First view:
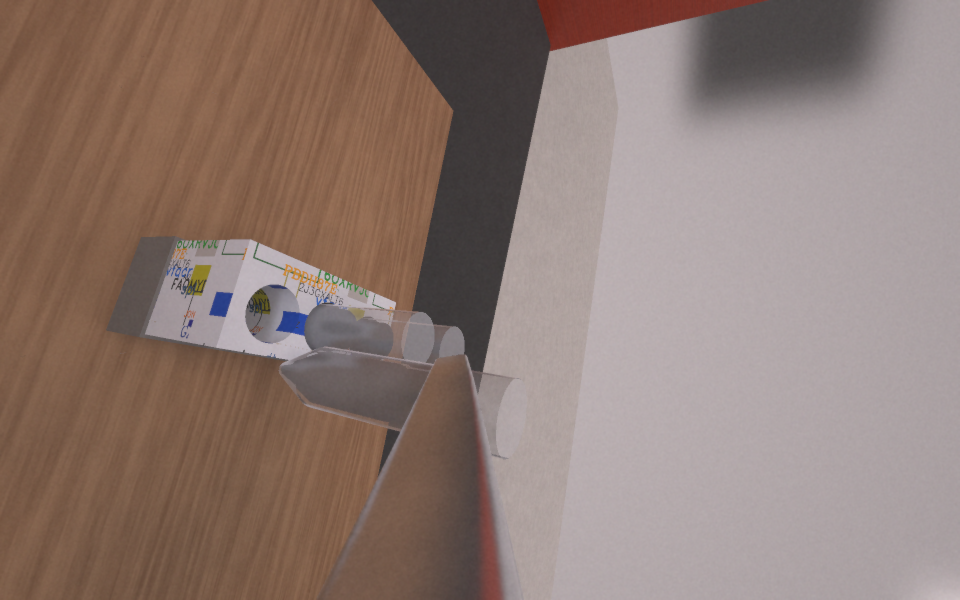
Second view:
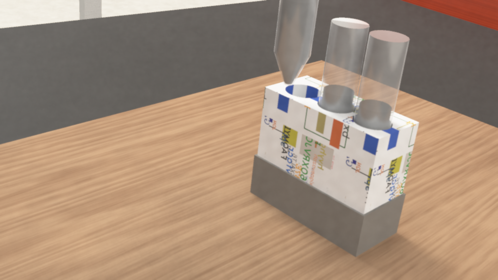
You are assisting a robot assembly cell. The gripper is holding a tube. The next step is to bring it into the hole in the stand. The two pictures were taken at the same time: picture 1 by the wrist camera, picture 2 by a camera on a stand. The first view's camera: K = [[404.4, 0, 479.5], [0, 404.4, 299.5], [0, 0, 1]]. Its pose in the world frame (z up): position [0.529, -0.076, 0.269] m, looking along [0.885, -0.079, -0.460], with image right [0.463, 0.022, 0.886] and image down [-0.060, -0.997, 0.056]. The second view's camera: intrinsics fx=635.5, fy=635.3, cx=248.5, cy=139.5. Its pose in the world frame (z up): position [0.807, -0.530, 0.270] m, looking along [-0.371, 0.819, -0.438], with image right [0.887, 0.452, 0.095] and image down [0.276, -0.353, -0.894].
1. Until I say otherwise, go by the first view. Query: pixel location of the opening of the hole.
[274, 313]
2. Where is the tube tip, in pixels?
[285, 369]
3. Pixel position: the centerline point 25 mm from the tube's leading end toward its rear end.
[324, 377]
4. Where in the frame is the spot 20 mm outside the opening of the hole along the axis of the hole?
[302, 317]
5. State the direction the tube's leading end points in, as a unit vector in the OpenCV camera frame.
[-0.89, -0.07, 0.45]
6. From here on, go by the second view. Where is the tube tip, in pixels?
[288, 83]
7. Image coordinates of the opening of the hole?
[303, 91]
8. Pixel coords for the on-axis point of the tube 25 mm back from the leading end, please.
[292, 51]
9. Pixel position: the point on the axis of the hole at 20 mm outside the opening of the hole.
[306, 66]
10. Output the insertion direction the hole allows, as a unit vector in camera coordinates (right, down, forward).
[-0.09, 0.89, 0.44]
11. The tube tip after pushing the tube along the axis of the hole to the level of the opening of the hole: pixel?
[286, 99]
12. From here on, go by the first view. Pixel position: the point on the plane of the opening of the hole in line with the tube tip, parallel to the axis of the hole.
[267, 365]
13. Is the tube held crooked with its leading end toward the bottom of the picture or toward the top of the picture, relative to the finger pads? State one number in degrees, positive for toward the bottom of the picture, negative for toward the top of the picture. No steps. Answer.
-1
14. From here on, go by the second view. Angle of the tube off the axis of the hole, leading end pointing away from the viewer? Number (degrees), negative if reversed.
+1
